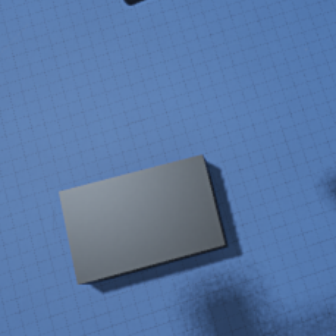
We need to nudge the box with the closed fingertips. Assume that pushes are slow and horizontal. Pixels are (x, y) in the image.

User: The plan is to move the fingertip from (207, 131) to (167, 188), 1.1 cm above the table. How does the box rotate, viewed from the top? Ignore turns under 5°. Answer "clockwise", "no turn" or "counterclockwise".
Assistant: clockwise
